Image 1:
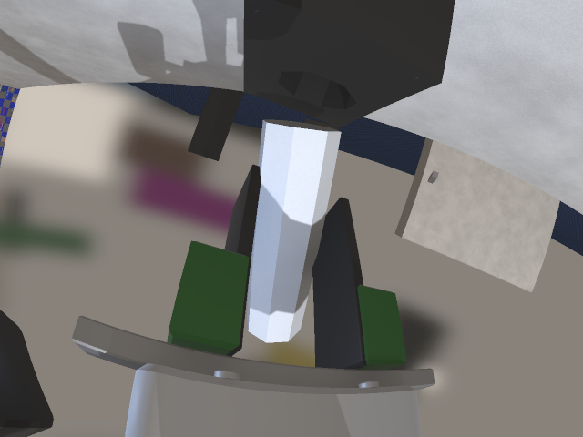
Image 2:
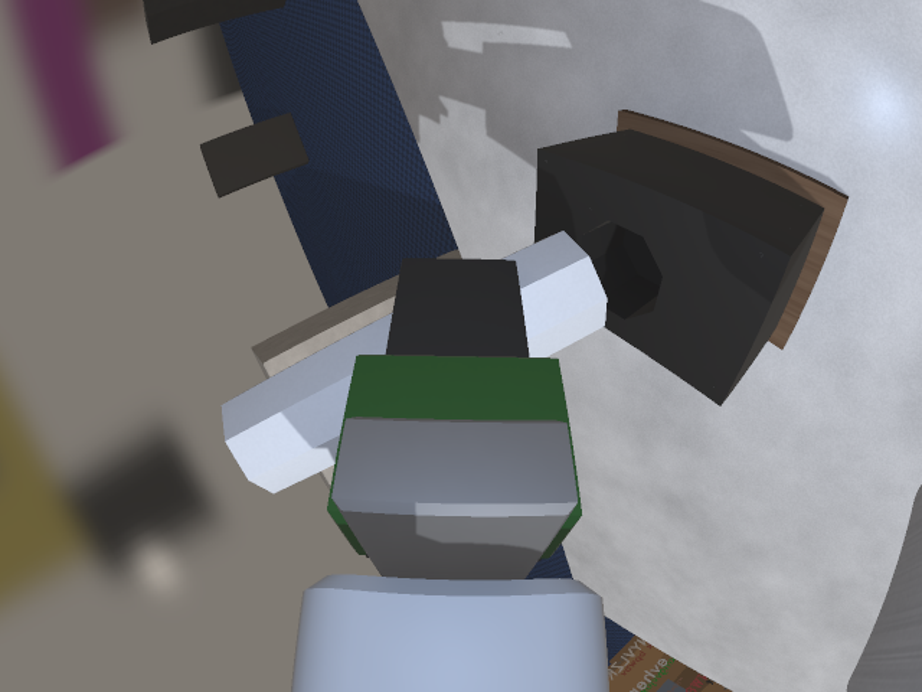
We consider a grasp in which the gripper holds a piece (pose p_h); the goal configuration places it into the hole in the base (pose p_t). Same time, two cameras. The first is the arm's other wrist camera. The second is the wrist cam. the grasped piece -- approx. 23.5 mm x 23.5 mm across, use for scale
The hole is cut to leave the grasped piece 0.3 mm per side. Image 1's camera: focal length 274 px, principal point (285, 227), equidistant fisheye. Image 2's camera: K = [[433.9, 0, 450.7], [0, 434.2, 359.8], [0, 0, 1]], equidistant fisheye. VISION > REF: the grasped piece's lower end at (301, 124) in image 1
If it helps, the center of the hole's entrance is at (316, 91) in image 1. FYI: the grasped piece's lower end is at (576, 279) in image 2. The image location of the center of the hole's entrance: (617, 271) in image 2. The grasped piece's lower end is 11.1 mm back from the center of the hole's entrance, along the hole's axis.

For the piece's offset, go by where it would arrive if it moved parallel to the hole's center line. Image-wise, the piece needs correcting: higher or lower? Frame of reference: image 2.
Lower

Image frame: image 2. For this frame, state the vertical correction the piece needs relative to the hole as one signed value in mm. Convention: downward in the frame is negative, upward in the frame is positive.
-3 mm

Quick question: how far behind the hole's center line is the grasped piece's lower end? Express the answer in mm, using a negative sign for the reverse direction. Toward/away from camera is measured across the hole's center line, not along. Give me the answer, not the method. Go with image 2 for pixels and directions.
3

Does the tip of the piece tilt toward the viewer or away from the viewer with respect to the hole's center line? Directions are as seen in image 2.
Toward

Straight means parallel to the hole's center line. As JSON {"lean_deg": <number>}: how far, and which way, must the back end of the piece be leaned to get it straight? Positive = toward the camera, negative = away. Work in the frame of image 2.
{"lean_deg": 21}
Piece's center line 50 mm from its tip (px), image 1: (282, 258)
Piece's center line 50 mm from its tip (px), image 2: (382, 377)
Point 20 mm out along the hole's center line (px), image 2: (565, 303)
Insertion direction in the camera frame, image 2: [0.79, -0.46, 0.40]
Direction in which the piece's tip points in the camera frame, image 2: [0.89, -0.45, 0.04]
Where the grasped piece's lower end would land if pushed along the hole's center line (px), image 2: (604, 264)
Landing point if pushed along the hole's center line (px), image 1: (312, 94)
